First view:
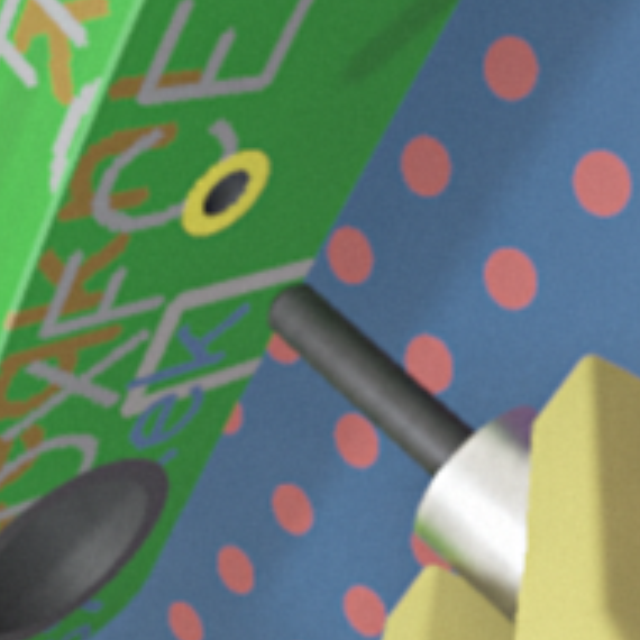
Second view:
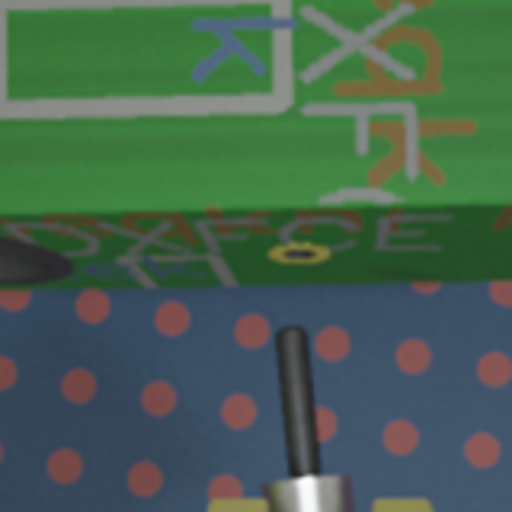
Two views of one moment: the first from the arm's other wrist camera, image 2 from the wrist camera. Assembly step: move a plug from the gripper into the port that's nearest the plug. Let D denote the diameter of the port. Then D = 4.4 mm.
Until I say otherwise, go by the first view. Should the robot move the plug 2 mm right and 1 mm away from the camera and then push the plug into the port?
Not yet. Swing the plug's back end 4.0 degrees left and 3.4 degrees away from the camera, pivoting on its tip. Then make that move, and push it straight in.
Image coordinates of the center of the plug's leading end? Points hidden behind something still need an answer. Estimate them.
x=284, y=301
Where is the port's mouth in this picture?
x=225, y=192
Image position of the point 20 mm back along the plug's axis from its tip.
x=499, y=494
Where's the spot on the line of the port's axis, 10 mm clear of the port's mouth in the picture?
x=315, y=287
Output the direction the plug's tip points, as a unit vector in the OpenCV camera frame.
[-0.75, -0.60, 0.29]
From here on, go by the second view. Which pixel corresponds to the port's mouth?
x=299, y=254
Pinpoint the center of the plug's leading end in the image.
x=290, y=328
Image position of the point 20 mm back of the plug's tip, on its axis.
x=307, y=495
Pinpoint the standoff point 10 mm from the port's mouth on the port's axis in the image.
x=300, y=335
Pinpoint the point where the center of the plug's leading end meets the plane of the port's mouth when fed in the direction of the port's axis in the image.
x=289, y=249
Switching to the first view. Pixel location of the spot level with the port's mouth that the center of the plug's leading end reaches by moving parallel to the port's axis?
x=198, y=209
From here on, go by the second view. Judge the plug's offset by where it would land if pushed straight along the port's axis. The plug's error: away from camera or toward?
Toward the camera.
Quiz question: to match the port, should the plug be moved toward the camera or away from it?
Away from it
